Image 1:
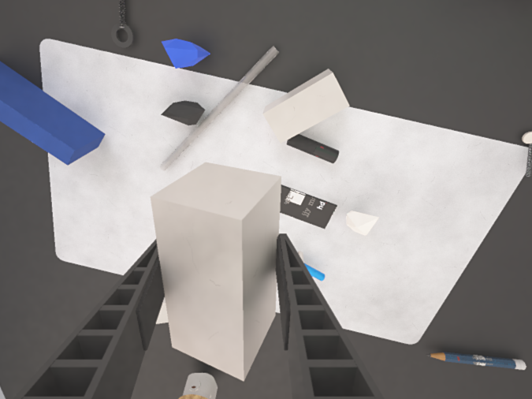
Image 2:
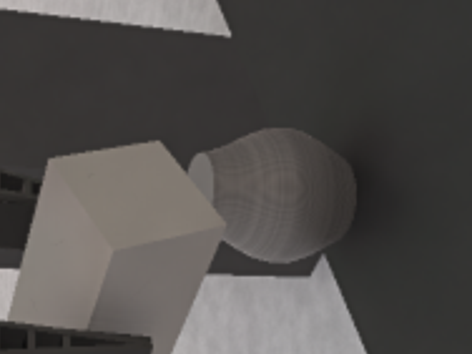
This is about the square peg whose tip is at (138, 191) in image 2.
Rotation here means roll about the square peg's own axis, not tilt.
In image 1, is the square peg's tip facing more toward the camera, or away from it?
away

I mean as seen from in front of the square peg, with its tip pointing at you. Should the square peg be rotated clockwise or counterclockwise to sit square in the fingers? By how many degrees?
clockwise, 25 deg

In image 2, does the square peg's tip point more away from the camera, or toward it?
toward

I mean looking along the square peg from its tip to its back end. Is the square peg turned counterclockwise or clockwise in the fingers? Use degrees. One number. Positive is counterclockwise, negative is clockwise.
25
